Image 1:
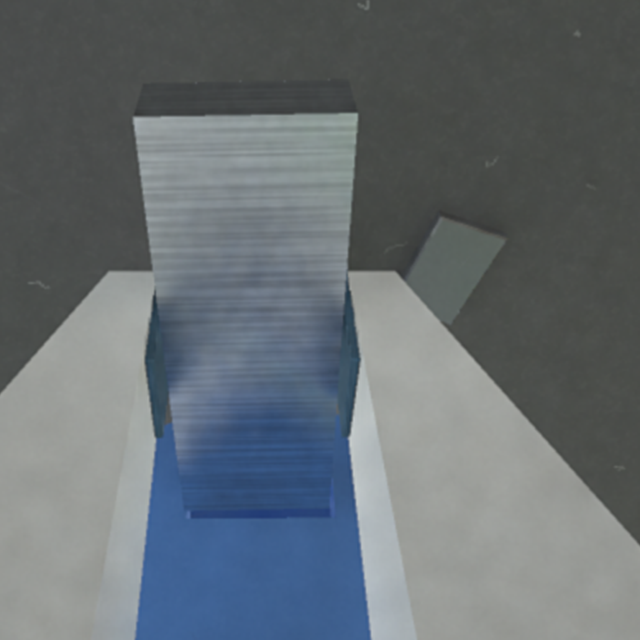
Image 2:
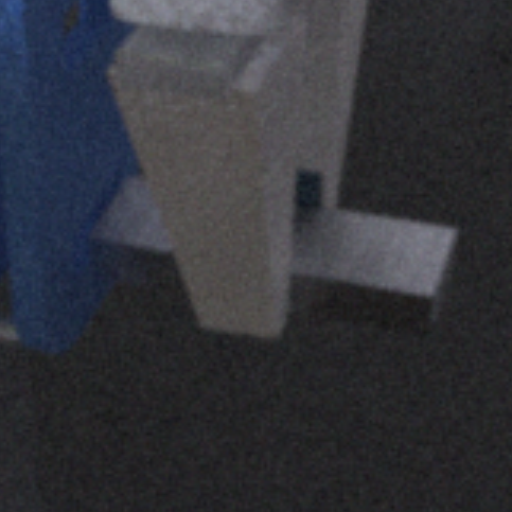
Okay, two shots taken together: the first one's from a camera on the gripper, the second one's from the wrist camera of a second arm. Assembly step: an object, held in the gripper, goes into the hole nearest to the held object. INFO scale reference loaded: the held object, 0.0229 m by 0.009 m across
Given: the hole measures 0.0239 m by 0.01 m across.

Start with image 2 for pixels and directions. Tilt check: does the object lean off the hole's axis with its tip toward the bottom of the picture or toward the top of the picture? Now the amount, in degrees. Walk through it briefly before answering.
Tip at (109, 225)
50 mm back along its center line: (362, 268)
If it were straight, that would be at (360, 274)
The difference has a component of 6.6 px toward the top of the picture
At about 5.33 px/mm, that's 6.6 / 5.33 = 1.2 mm
Its tail end leans asin(1.2 / 50) = 1° that way, so its tip points toward the bottom of the picture
Final answer: Down, 1°

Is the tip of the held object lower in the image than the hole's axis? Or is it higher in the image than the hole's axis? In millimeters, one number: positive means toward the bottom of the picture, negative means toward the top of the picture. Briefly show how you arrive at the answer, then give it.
Tip at (109, 225), hole at (97, 227)
Gap along the axis ≈ 2.3 mm
Pushed straight in, it lands at (98, 223)
Its miss has a component of 4.6 px toward the top of the picture
Scale that way ≈ 5.18 px/mm
Offset = 4.6 / 5.18 = 0.9 mm
Final answer: -0.9
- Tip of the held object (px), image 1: (256, 486)
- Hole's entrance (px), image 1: (260, 493)
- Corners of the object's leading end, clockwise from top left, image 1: (187, 466), (324, 463), (329, 508), (184, 510)
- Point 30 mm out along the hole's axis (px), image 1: (262, 355)
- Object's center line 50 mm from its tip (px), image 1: (249, 222)
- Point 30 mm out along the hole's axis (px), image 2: (245, 256)
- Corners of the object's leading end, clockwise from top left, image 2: (129, 176), (130, 214), (90, 277), (87, 237)
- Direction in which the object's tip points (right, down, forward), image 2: [-0.97, -0.17, 0.17]
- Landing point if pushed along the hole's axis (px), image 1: (256, 495)

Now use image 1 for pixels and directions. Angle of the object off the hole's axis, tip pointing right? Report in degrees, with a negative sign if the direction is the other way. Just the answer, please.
1
